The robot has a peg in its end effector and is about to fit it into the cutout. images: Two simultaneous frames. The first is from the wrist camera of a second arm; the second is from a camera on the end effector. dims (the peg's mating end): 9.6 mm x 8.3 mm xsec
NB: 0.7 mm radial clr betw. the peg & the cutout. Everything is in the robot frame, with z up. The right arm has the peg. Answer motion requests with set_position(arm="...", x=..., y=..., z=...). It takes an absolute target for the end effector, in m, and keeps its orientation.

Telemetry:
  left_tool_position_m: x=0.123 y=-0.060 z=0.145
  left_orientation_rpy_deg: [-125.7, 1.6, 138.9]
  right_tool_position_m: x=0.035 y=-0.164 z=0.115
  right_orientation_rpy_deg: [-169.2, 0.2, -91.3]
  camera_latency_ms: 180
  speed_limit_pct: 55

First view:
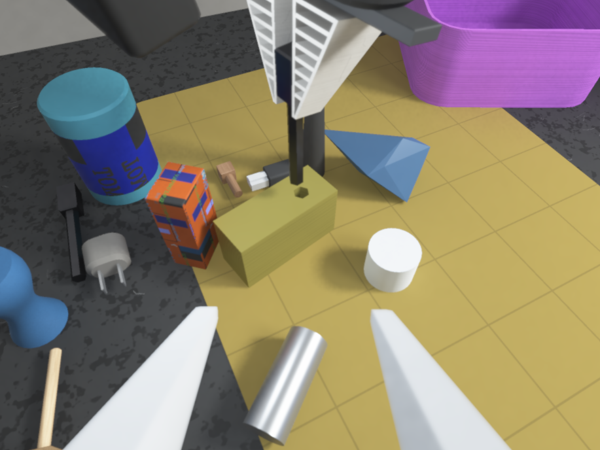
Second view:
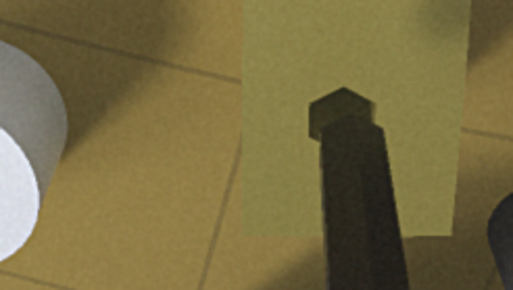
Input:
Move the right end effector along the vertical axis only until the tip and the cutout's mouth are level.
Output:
set_position(arm="right", x=0.035, y=-0.164, z=0.101)
